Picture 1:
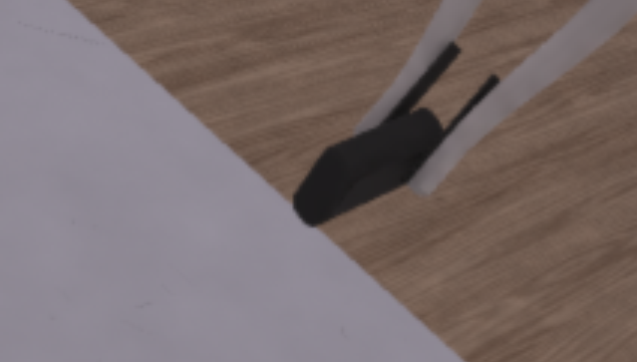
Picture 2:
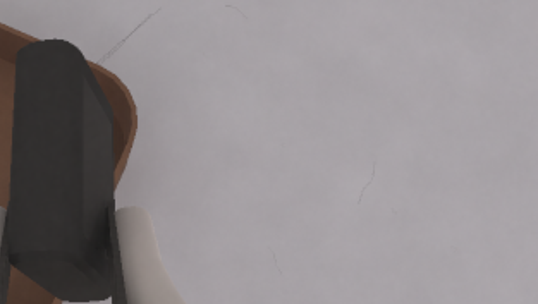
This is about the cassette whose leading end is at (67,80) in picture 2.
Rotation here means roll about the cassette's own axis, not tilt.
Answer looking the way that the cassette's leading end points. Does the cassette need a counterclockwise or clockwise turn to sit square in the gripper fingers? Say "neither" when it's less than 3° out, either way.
Clockwise

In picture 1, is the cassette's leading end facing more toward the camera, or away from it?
Toward
